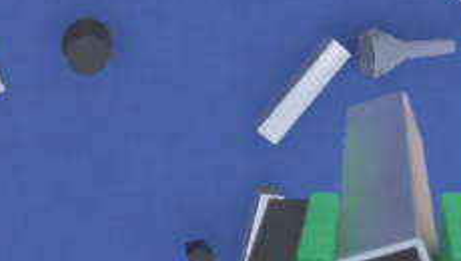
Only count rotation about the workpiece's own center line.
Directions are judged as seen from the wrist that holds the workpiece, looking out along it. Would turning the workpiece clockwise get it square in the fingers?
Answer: Yes
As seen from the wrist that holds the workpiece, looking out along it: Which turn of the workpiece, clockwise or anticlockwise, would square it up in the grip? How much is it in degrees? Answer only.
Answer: Clockwise, 18°
